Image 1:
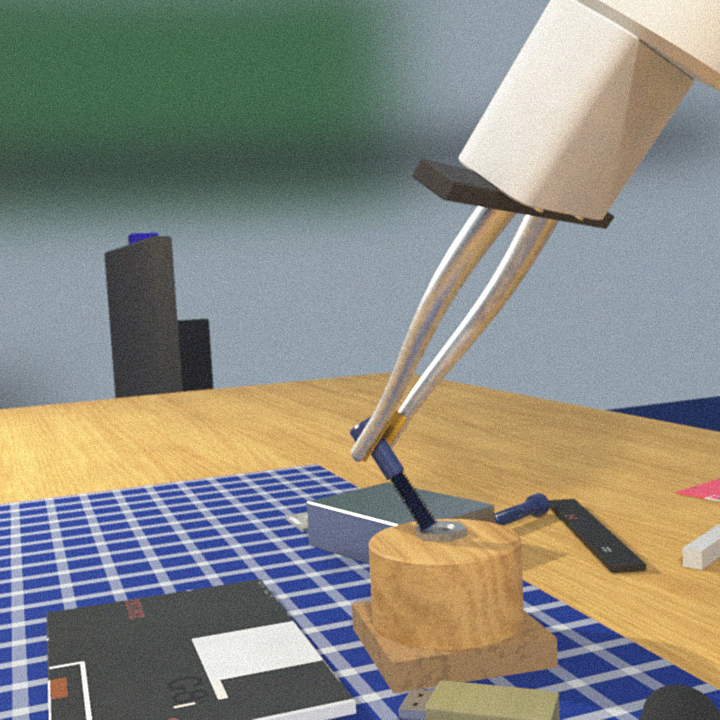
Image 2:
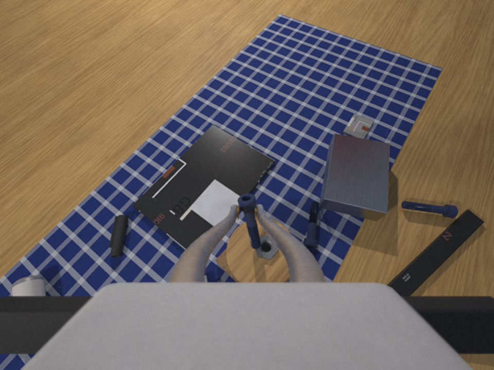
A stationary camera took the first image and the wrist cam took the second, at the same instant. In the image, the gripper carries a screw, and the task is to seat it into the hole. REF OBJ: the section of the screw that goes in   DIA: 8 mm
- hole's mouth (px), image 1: (441, 527)
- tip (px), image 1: (429, 527)
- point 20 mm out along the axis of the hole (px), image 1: (438, 474)
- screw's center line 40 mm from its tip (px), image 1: (370, 434)
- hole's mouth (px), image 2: (266, 246)
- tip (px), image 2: (256, 245)
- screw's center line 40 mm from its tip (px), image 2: (247, 204)
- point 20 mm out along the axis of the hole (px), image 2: (266, 240)
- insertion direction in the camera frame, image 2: [0.05, 0.44, 0.89]
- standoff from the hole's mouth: 2.0 mm
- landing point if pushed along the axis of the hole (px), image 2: (256, 246)
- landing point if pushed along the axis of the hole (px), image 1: (429, 532)
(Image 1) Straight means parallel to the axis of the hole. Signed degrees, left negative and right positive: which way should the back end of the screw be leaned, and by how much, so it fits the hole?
+30.5°
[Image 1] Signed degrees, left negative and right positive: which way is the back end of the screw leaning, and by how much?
-30.5°
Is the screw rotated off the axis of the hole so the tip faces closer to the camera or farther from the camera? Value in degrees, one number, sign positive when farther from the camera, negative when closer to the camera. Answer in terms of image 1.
-10.2
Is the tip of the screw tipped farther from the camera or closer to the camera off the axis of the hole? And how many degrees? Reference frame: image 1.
closer, 10.2 degrees
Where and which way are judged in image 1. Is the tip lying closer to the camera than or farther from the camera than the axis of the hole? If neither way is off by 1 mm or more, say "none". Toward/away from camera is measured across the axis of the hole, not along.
closer
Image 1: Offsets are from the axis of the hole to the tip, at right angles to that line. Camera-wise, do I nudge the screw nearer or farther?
farther
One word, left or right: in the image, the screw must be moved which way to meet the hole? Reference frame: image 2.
right
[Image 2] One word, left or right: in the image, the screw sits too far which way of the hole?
left
